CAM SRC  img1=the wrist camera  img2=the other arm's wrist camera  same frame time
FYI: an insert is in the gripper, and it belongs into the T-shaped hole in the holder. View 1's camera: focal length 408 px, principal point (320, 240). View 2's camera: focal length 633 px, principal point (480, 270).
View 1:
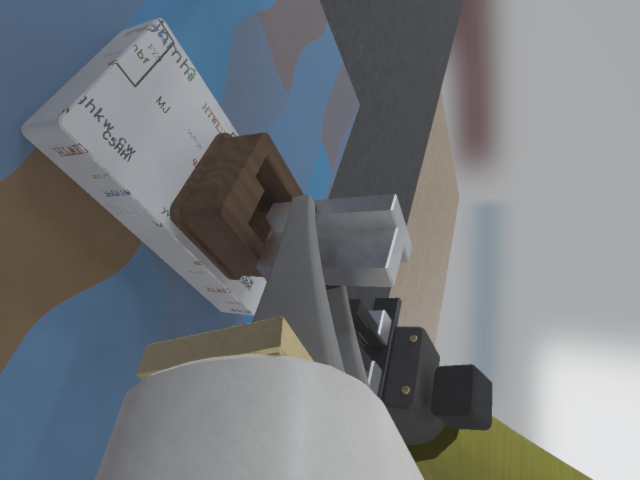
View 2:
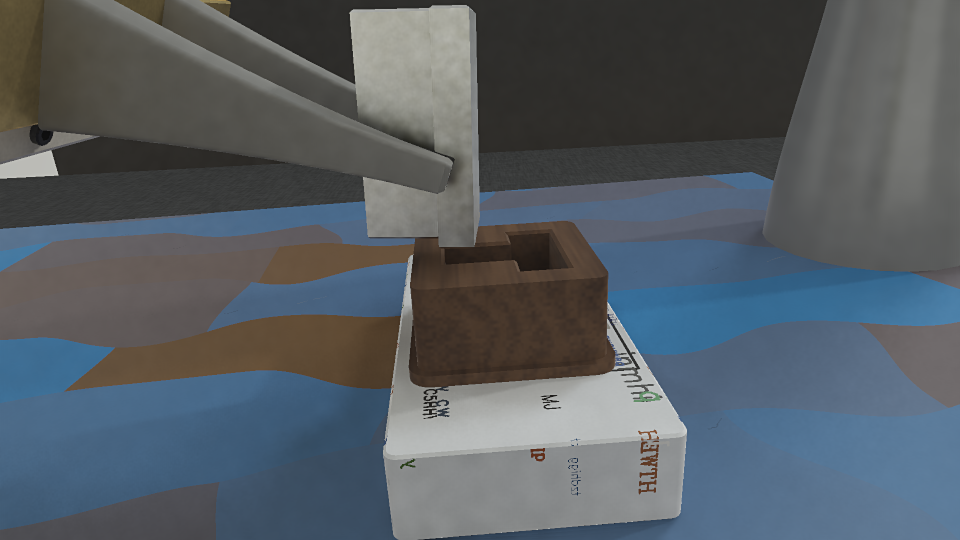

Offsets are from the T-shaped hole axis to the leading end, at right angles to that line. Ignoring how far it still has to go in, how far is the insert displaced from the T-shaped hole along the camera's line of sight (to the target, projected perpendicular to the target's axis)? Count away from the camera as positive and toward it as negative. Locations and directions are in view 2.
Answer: -4 mm
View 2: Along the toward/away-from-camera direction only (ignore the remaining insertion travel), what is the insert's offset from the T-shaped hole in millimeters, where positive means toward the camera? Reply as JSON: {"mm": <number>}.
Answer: {"mm": 4}
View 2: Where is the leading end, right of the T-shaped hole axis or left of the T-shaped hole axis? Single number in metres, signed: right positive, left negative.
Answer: -0.018
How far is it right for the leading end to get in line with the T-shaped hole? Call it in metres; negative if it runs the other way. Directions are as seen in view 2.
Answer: 0.018
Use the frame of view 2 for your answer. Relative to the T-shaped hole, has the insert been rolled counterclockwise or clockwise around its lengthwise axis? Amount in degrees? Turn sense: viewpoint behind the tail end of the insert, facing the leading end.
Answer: 6.1 deg clockwise
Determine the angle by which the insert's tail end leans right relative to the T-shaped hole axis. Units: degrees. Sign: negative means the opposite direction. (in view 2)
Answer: 1.8
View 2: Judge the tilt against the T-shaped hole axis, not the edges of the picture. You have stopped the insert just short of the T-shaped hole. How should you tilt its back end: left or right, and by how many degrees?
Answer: Left, 1.8°
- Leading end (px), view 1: (273, 249)
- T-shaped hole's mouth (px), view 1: (270, 206)
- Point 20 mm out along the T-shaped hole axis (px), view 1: (315, 205)
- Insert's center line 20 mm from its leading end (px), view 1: (321, 249)
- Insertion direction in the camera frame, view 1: [-0.88, -0.01, 0.47]
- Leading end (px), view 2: (424, 233)
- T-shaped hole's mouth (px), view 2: (501, 250)
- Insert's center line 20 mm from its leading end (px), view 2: (420, 145)
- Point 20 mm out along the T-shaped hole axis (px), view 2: (498, 168)
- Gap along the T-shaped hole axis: 0.007 m
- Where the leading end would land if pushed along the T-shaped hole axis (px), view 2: (427, 261)
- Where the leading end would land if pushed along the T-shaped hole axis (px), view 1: (258, 249)
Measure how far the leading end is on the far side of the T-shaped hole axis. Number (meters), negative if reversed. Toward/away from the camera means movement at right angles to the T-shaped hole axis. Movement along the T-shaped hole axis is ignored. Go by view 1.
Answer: -0.008
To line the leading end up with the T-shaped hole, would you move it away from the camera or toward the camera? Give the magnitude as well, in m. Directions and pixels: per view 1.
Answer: 0.008 m away
